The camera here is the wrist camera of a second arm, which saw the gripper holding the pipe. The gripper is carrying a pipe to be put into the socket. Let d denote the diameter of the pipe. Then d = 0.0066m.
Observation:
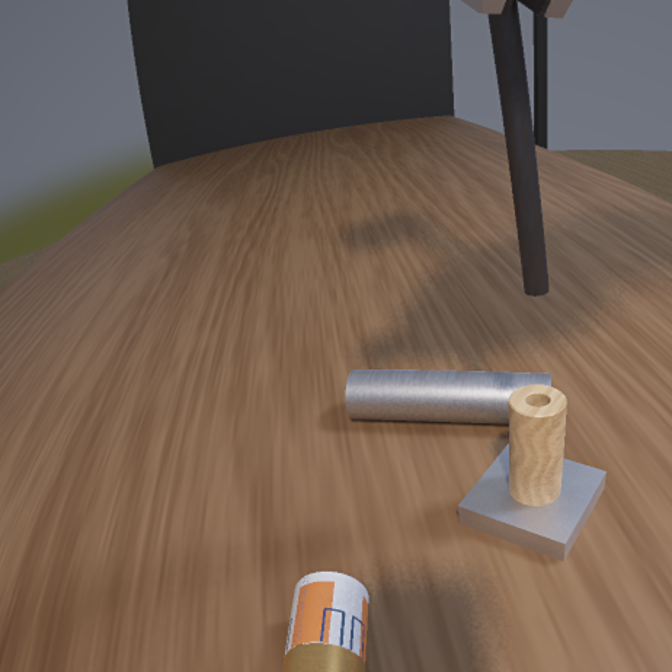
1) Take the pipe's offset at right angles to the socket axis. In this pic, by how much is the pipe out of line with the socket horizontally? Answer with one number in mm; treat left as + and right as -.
+0.9 mm
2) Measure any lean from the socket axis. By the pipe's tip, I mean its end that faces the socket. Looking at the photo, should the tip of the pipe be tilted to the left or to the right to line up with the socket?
To the left.
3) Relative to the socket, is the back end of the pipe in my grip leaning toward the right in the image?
No
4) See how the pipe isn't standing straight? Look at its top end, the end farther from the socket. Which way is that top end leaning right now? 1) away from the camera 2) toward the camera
2
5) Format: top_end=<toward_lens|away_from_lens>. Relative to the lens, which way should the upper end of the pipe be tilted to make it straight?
top_end=away_from_lens
